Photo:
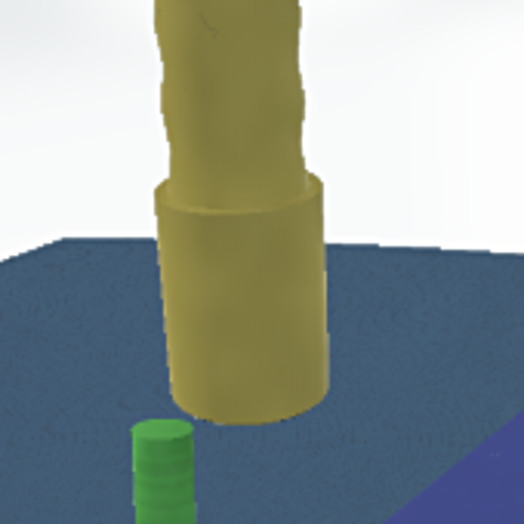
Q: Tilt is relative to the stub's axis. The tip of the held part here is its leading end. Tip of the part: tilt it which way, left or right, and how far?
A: 3° to the left
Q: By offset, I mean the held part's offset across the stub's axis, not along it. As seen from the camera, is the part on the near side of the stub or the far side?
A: near
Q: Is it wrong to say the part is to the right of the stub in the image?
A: No
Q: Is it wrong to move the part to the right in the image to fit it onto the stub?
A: Yes
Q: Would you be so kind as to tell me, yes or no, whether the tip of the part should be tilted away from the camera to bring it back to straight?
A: No
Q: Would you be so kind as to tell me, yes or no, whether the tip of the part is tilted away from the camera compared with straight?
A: Yes
